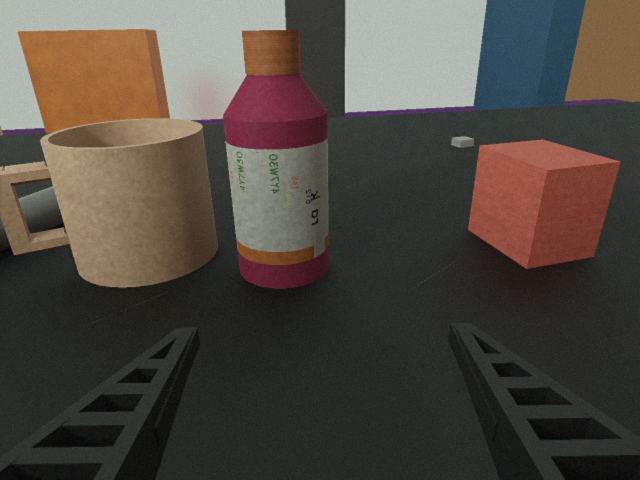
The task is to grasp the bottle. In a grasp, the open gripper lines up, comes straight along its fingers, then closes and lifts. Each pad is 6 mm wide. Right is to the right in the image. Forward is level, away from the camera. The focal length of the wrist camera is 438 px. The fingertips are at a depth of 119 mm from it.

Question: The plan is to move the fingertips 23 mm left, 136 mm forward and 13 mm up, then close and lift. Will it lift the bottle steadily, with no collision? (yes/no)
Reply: yes

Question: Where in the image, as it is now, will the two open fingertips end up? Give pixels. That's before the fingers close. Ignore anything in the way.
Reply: [216, 160] and [342, 158]

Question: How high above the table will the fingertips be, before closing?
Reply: 67 mm
